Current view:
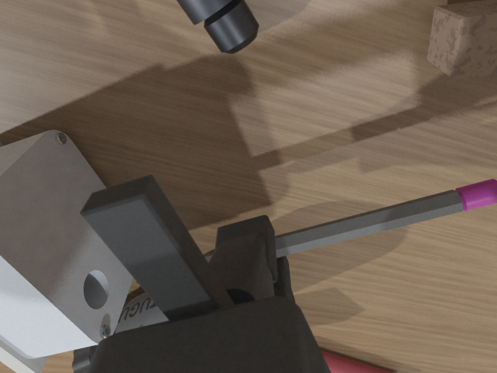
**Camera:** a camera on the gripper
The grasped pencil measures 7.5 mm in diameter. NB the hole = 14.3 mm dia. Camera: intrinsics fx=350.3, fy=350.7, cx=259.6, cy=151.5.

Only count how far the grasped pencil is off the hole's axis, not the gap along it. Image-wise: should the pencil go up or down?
Up
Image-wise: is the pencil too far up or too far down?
Too far down
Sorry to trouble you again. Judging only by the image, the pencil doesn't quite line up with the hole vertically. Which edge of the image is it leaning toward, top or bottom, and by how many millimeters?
Bottom, 1.1 mm
